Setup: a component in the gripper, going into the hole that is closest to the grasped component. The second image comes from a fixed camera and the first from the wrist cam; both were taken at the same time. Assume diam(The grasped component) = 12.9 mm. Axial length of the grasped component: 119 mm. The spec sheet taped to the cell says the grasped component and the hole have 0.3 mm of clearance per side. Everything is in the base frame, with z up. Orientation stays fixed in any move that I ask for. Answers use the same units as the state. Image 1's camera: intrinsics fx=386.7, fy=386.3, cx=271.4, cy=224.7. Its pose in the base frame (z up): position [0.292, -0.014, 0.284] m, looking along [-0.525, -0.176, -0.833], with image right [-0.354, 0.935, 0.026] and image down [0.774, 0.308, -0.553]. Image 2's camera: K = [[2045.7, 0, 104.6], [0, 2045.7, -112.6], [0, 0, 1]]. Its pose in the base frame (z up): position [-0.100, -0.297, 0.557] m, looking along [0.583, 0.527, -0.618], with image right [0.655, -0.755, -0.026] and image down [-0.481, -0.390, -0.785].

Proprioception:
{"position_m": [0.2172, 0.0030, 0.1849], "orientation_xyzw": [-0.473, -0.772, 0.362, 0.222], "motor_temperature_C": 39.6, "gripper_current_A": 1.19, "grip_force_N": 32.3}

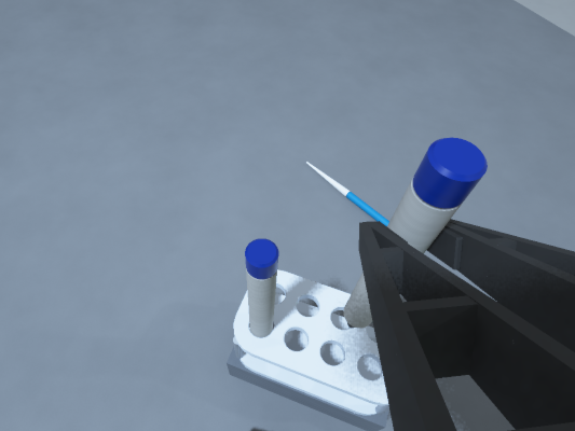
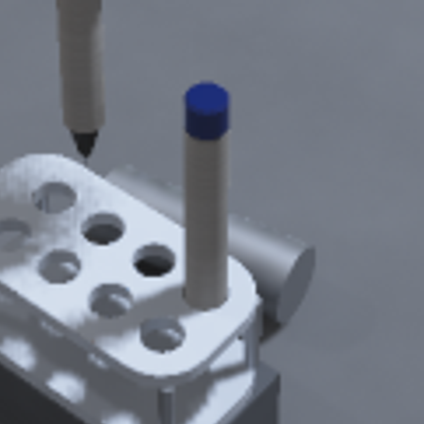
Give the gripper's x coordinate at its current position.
0.2172 m
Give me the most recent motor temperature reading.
39.6 C
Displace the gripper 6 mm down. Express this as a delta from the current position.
[0.0000, 0.0000, -0.0060]
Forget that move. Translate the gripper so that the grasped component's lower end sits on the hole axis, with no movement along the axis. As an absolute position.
[0.2215, 0.0010, 0.1849]
